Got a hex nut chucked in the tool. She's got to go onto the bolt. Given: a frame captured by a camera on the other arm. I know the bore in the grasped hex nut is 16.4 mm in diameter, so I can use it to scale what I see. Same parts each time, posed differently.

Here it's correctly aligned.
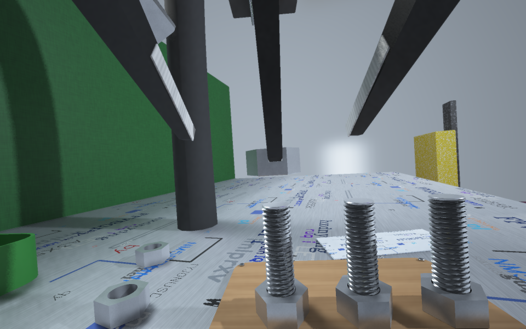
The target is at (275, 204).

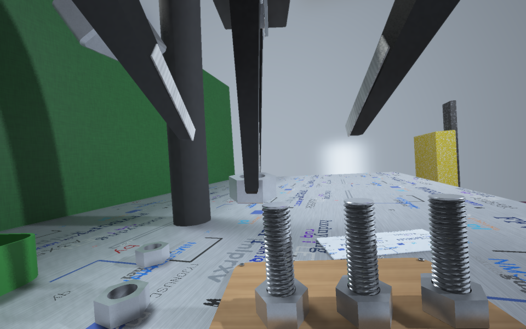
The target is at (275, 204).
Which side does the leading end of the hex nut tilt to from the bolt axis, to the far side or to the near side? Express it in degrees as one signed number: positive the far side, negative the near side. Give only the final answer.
7
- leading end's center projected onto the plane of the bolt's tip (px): (253, 200)

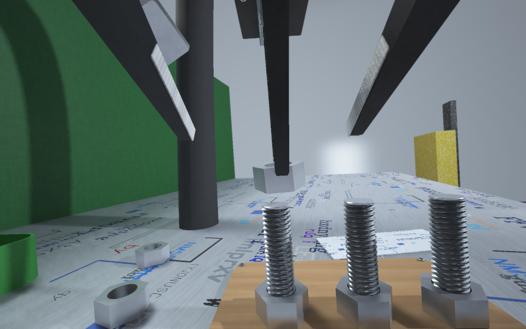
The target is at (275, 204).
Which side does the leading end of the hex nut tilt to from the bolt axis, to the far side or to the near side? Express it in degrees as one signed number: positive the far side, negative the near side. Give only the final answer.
7
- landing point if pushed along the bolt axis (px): (281, 201)

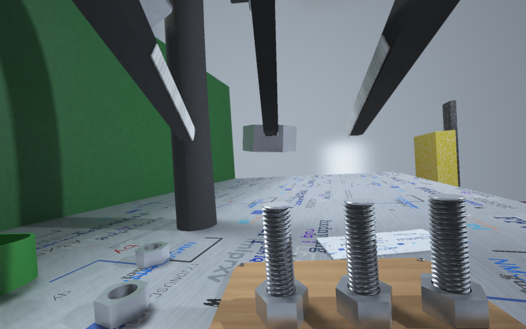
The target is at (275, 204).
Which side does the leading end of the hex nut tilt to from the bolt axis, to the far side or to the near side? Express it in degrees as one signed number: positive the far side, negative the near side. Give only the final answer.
5
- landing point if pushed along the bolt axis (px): (272, 204)

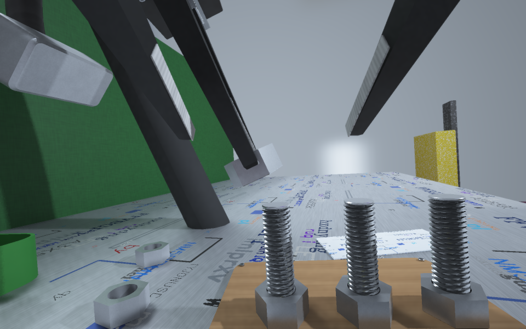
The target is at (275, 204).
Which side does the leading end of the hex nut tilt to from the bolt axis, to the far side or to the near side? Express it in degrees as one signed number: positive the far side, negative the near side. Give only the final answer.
2
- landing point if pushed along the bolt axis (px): (260, 205)

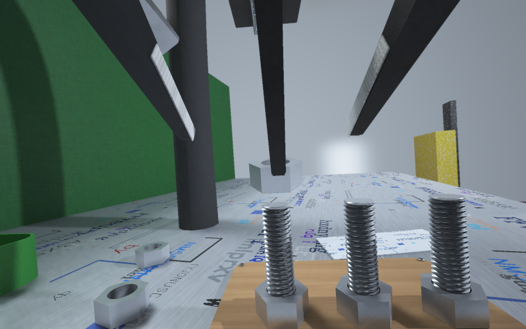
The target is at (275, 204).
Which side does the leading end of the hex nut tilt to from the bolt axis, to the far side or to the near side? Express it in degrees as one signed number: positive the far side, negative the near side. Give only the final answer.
12
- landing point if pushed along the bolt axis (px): (277, 202)
